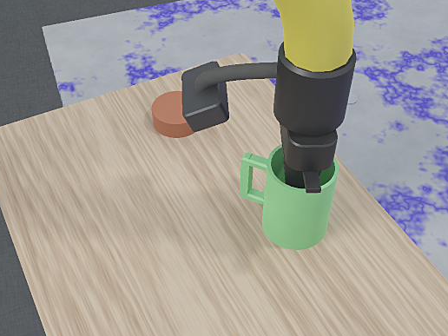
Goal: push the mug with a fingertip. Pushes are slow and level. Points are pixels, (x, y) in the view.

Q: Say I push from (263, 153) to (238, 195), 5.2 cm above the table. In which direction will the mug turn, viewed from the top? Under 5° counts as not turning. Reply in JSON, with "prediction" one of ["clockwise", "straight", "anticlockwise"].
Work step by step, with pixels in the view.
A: In the view, it goes mostly down.
The center of mass is at (291, 197). Projected to the push's height, it's at (292, 189).
The push's line passes left of the center of mass.
Pushing down, left of the center of mass, turns it counterclockwise.
Answer: {"prediction": "anticlockwise"}
